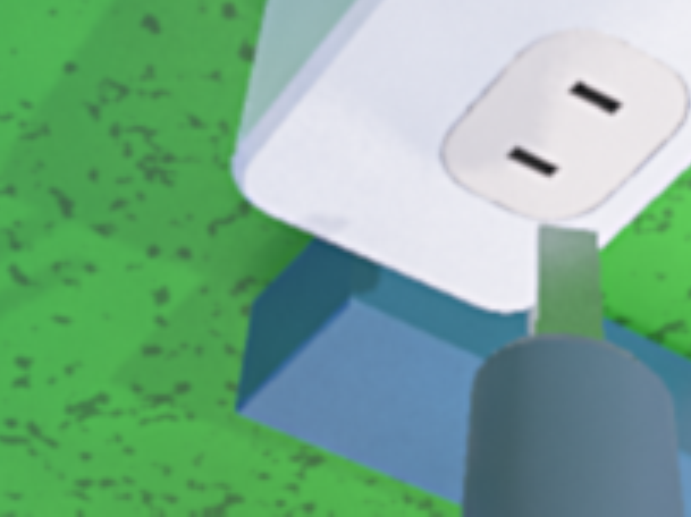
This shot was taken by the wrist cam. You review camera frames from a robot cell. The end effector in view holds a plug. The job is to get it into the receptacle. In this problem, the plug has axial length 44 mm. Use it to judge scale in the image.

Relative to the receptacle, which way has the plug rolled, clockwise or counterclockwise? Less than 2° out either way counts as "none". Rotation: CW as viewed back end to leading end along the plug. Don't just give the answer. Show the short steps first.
Across its leading end, its midline runs from (533, 265) to (592, 273)
Matched to the receptacle, that would run from (539, 255) to (586, 283)
So it's rolled about 34° counterclockwise
=> counterclockwise
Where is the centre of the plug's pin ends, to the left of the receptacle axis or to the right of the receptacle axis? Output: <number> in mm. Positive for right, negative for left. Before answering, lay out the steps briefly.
Leading end at (563, 269), receptacle at (564, 130)
Gap along the axis ≈ 16.5 mm
Pushed straight in, it lands at (542, 141)
Its miss has a component of 23.3 px left
Scale that way ≈ 8.1 px/mm
Offset = 23.3 / 8.1 = 2.9 mm
=> -2.9
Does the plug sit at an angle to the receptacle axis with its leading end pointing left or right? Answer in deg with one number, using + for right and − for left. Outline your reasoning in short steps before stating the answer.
Leading end at (563, 269)
20 mm back along its center line: (564, 491)
If it were straight, that would be at (599, 493)
The difference has a component of 33.5 px left
At about 11.56 px/mm, that's 33.5 / 11.56 = 2.9 mm
Its back end leans asin(2.9 / 20) = 8° that way, so its leading end points right
=> 8
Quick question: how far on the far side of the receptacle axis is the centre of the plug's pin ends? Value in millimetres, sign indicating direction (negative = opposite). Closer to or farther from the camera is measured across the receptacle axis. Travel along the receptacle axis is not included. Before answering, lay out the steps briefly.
Leading end at (563, 269), receptacle at (564, 130)
Gap along the axis ≈ 16.5 mm
Pushed straight in, it lands at (542, 141)
Its miss has a component of 7.1 px to the far side
Scale that way ≈ 5.95 px/mm
Offset = 7.1 / 5.95 = 1.2 mm
=> 1.2
